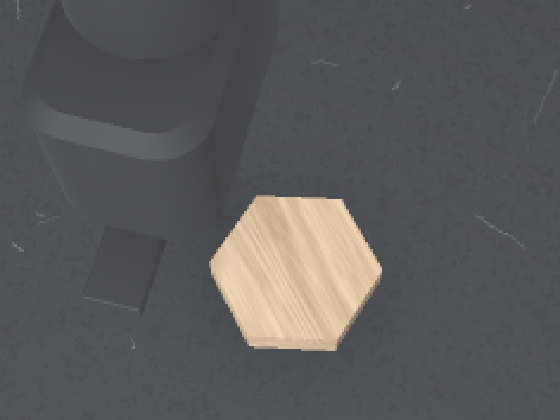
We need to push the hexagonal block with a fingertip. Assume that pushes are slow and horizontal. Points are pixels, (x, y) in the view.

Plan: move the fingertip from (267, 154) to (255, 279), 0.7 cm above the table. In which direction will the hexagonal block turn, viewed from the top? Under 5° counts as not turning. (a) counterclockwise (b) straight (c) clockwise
a
